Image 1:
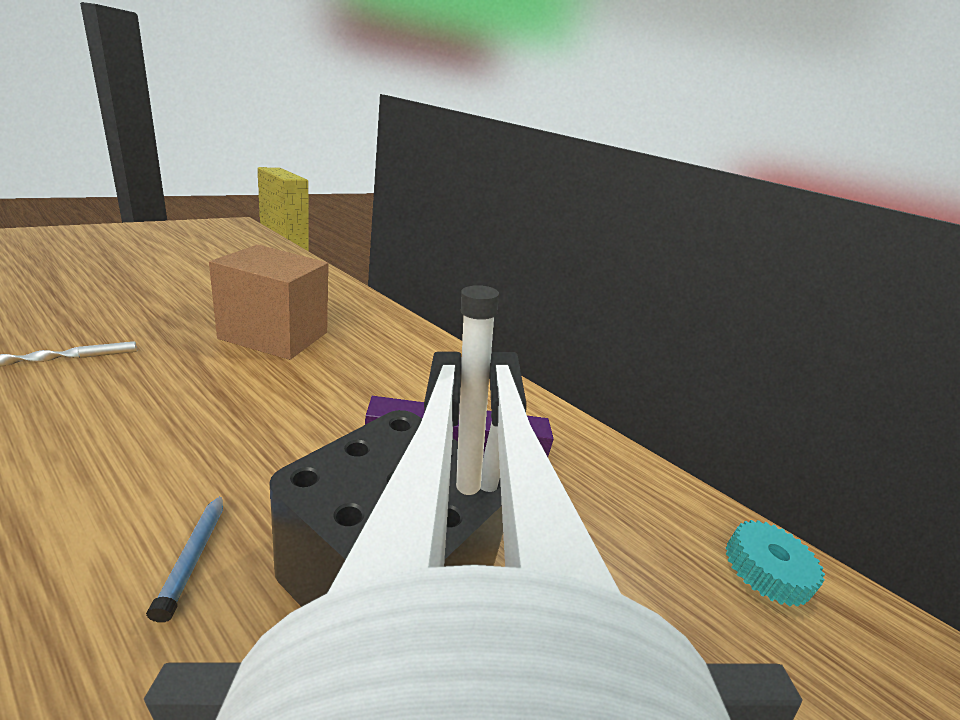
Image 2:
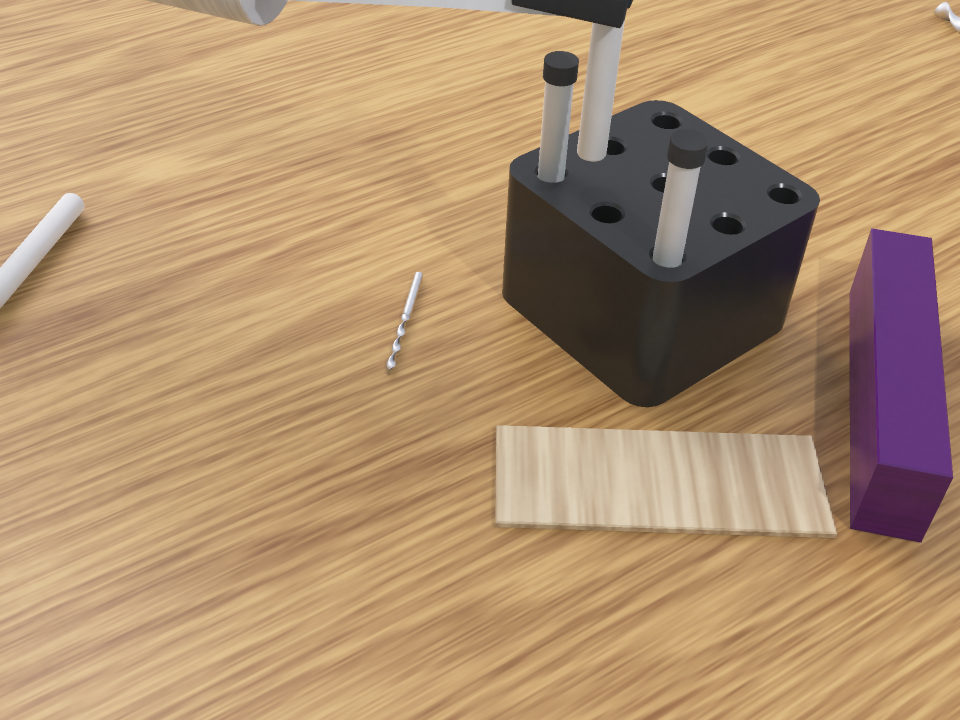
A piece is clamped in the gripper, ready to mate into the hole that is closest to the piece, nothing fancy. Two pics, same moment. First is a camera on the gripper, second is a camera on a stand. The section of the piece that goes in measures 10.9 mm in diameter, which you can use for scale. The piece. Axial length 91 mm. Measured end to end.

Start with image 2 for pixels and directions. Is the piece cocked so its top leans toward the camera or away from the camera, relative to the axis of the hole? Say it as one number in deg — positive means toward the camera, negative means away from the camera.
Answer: -6.7

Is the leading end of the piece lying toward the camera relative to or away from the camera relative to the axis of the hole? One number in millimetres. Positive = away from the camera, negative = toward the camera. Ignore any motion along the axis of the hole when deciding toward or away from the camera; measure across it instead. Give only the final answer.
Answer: -4

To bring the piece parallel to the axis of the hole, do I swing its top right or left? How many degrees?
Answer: Left, 0.6°

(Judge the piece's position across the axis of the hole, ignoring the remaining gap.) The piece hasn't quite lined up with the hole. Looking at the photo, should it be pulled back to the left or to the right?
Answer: It should be pulled back to the right.
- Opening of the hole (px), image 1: [448, 515]
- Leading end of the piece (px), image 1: [468, 486]
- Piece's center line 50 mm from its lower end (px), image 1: [474, 392]
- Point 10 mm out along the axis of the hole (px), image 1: [451, 501]
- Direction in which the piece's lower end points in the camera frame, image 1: [-0.05, 0.87, 0.49]
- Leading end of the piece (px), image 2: [591, 155]
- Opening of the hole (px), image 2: [607, 212]
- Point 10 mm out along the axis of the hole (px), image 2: [610, 191]
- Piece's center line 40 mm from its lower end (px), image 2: [604, 51]
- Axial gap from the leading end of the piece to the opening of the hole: 28 mm
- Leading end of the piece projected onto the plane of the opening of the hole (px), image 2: [584, 216]
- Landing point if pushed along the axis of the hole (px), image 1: [458, 530]

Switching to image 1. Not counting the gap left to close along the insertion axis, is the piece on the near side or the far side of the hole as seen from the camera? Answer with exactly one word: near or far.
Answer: near

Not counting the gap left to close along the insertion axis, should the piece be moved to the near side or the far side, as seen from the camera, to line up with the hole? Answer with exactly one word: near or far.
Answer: far
